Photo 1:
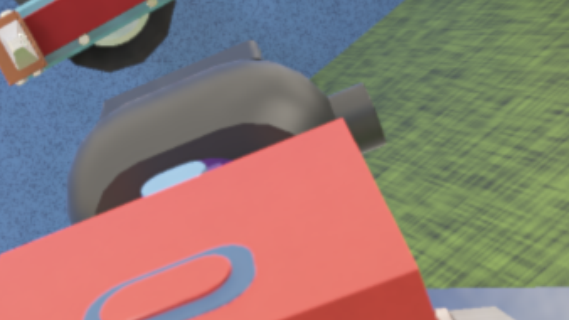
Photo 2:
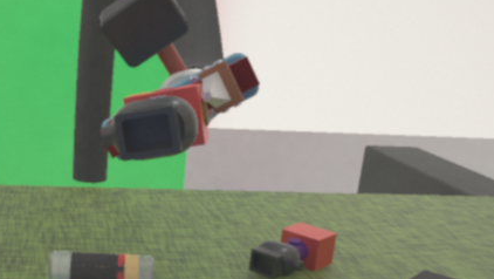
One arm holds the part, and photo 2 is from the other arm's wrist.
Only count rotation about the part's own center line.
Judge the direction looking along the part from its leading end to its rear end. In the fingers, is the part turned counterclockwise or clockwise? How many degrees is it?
Clockwise, 18°
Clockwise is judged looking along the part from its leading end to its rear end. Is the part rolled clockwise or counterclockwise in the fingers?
Clockwise
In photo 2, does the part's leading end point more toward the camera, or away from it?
Toward
